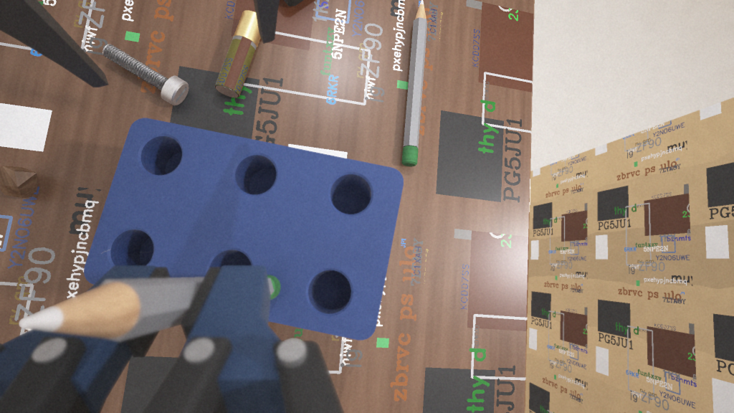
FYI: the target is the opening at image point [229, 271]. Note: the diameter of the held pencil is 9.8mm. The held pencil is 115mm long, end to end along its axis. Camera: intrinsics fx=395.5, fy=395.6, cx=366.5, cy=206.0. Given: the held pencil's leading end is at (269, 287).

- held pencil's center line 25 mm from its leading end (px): (251, 289)
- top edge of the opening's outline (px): (230, 249)
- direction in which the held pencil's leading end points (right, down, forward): [0.00, 0.17, 0.99]
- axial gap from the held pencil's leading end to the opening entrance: 2 mm
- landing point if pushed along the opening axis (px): (270, 287)
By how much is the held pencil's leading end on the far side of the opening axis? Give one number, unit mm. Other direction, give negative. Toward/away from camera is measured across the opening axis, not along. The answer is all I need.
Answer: -17
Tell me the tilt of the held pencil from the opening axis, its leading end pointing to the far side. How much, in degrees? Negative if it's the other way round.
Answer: -1
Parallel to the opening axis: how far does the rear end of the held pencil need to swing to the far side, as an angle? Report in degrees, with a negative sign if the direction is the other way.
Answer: -1
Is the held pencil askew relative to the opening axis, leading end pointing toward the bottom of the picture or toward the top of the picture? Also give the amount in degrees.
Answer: 0 degrees
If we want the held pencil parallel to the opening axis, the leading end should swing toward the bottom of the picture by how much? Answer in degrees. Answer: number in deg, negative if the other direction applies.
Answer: 0
